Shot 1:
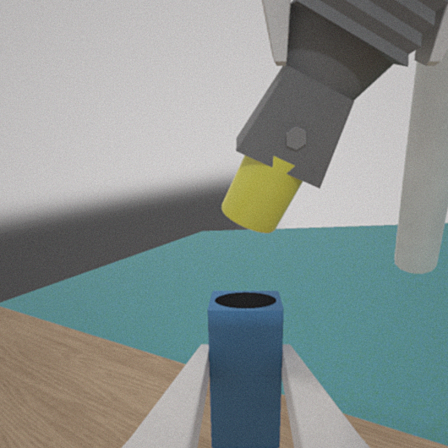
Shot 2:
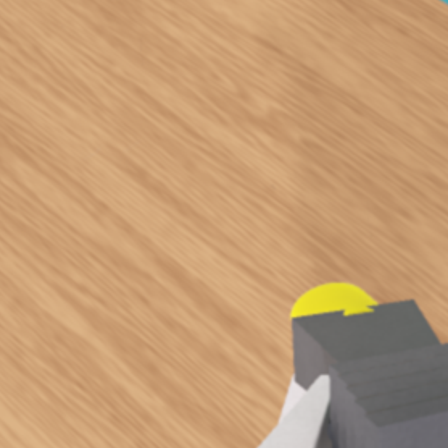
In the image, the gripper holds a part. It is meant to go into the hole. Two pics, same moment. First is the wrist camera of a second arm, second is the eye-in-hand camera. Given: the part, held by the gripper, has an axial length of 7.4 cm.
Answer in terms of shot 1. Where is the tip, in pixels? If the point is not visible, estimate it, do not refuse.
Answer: (248, 219)
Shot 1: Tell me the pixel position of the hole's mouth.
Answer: (245, 299)
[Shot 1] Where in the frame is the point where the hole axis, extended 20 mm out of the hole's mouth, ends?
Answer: (245, 238)
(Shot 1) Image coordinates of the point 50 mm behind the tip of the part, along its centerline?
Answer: (331, 57)
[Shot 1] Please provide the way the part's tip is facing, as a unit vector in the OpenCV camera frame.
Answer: [-0.41, 0.76, 0.50]
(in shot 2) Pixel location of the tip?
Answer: (330, 310)
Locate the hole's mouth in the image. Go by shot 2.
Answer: (341, 343)
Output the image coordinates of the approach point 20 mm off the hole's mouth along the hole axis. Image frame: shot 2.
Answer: (329, 345)
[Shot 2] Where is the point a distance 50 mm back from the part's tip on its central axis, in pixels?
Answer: (407, 397)
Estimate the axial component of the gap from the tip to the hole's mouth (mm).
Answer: 24.9 mm
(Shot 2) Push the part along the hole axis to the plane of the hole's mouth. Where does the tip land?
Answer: (345, 313)
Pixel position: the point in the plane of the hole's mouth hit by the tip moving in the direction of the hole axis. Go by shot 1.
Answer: (247, 291)
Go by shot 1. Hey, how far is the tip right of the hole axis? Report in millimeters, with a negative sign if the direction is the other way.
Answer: 0.8
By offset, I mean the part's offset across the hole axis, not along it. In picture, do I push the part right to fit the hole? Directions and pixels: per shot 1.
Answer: No
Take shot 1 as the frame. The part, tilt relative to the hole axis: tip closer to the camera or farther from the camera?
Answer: Farther
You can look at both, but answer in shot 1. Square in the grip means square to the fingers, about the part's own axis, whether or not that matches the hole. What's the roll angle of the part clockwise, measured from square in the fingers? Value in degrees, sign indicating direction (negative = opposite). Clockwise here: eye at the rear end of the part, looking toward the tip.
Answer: -1.1
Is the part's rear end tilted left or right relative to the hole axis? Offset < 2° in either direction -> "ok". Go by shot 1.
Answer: Right
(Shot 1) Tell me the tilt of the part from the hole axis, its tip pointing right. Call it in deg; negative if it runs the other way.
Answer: -24.6
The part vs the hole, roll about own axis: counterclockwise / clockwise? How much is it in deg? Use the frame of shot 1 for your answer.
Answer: Counterclockwise, 5.4°
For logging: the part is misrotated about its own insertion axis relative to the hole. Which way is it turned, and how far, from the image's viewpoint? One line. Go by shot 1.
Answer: counterclockwise 5.4 degrees
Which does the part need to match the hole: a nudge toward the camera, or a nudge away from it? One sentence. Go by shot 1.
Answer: It needs a nudge toward the camera.
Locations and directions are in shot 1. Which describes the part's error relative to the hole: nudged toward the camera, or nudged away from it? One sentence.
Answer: It's nudged away from the camera.
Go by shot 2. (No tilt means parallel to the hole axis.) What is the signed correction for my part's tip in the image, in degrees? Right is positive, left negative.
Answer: 24.4°
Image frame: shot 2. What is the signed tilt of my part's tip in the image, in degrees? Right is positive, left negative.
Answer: -24.4°
